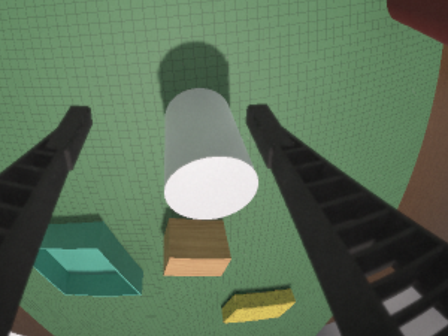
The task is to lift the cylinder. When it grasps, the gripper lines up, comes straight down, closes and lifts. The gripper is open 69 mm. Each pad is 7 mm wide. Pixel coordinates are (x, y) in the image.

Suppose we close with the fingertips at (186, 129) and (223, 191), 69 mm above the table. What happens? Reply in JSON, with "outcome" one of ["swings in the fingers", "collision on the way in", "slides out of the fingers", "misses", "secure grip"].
{"outcome": "secure grip"}
